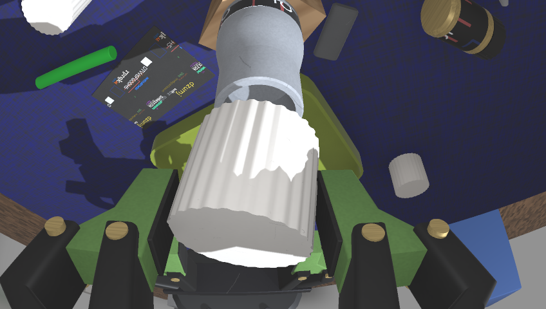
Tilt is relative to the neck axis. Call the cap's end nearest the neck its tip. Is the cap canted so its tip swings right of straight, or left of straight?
Right

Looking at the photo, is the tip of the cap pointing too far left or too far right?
It's pointing too far right.
